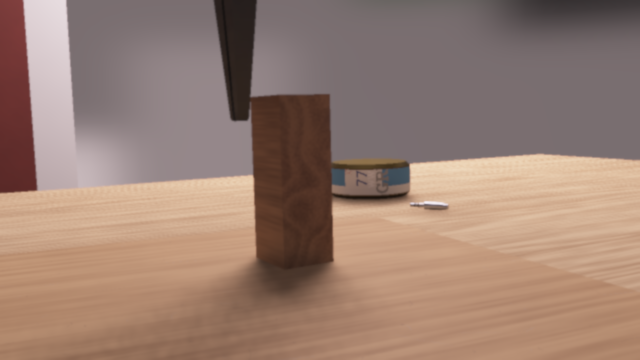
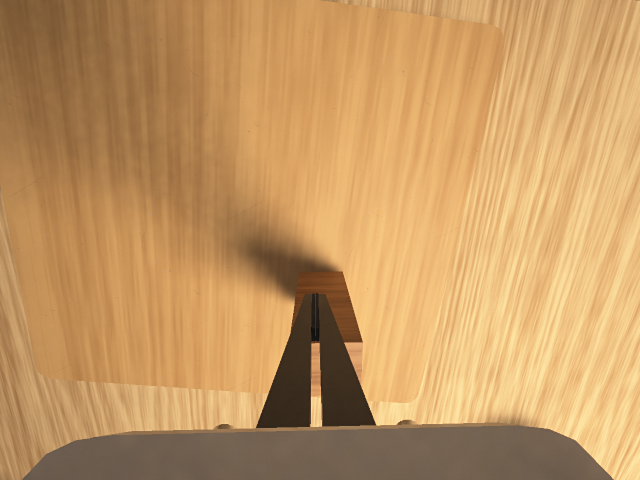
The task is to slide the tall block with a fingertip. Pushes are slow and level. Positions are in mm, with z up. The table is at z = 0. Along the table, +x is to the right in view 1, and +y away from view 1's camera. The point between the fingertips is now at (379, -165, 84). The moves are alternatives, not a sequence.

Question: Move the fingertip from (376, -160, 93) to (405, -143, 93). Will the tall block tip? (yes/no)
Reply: yes

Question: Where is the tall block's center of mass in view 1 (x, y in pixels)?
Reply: (291, 178)

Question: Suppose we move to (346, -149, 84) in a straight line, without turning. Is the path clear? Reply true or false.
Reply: true

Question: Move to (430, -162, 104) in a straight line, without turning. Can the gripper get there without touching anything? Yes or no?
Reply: No

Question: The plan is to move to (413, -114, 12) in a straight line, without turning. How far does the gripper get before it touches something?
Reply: About 22 mm
